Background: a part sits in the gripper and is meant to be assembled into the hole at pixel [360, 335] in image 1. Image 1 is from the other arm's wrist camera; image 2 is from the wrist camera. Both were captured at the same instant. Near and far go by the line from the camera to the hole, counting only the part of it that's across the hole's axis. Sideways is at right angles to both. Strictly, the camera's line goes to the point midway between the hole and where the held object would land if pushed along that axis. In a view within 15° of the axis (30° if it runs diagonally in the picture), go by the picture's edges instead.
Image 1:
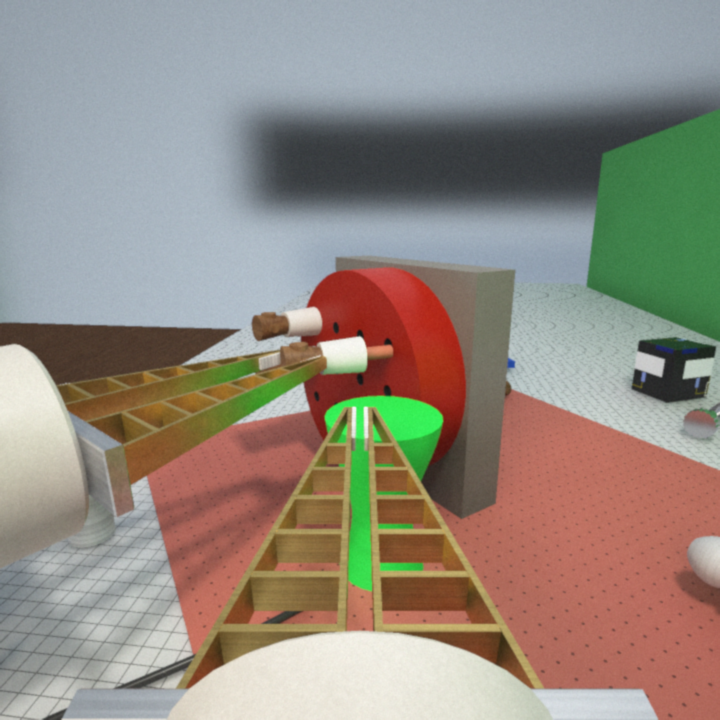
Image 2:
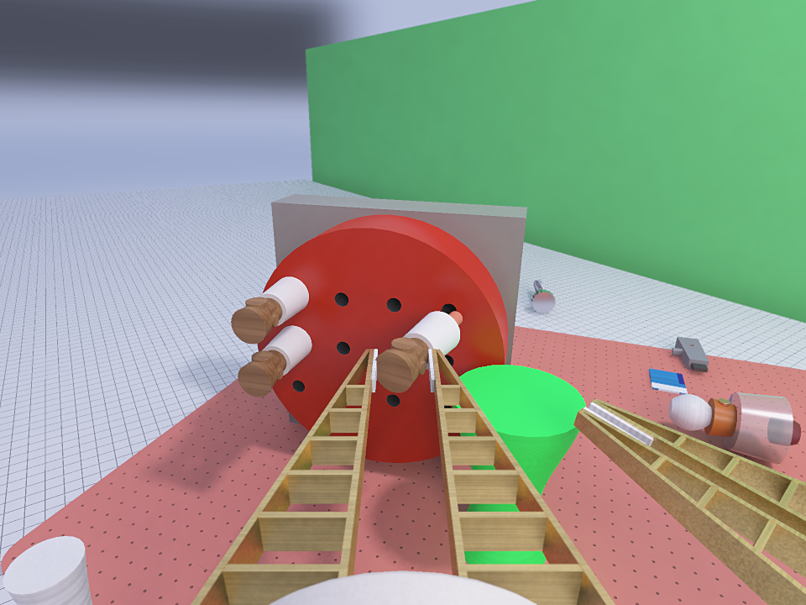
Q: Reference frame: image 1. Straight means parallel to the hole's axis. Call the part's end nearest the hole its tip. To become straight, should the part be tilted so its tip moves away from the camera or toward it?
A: It should be tilted so its tip moves away from the camera.
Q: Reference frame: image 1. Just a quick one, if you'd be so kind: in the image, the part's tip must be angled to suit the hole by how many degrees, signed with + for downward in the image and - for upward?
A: -4°
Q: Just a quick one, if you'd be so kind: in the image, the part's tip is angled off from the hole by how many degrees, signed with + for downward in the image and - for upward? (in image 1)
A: +4°
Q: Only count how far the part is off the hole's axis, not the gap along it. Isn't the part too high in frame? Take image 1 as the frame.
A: No
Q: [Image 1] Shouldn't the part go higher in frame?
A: Yes
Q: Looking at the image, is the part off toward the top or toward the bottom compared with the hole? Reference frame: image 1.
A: It's off toward the bottom of the image.
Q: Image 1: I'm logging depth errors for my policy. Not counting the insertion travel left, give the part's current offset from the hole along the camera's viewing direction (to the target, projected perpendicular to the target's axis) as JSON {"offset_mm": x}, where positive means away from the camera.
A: {"offset_mm": -29.2}
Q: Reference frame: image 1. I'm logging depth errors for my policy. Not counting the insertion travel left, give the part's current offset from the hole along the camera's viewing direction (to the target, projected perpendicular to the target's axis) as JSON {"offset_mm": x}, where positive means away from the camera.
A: {"offset_mm": -29.2}
